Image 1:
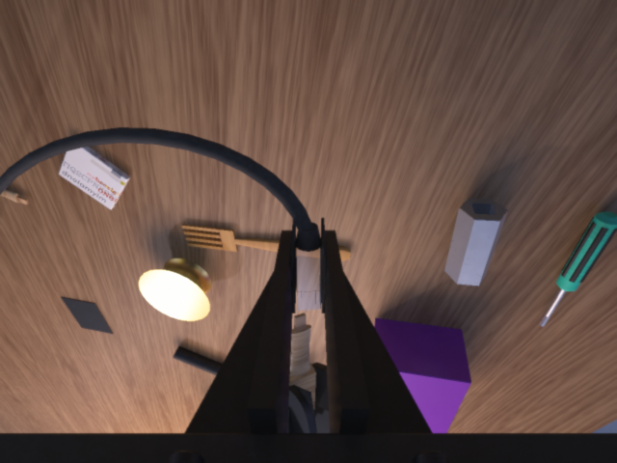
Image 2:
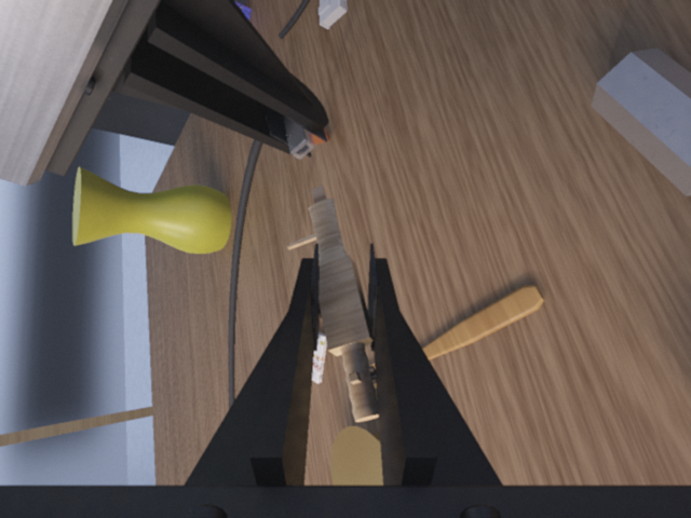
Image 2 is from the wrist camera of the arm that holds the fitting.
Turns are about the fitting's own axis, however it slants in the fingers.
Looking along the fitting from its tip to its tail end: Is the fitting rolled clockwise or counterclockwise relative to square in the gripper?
Clockwise
